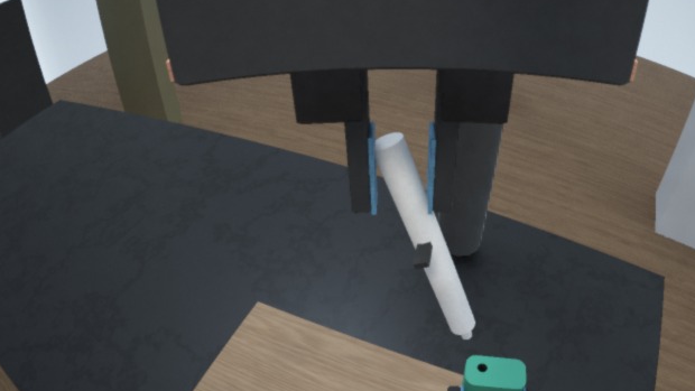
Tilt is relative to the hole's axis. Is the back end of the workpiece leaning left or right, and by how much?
Left, 21°
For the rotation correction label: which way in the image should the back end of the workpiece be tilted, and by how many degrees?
Right, 21°
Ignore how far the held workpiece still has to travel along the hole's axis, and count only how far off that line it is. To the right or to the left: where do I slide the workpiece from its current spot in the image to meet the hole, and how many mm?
To the right, 8 mm
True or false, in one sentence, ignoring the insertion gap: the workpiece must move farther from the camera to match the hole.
True, it must move farther from the camera.
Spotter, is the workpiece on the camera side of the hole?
Yes
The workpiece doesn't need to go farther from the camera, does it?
Yes, it does.
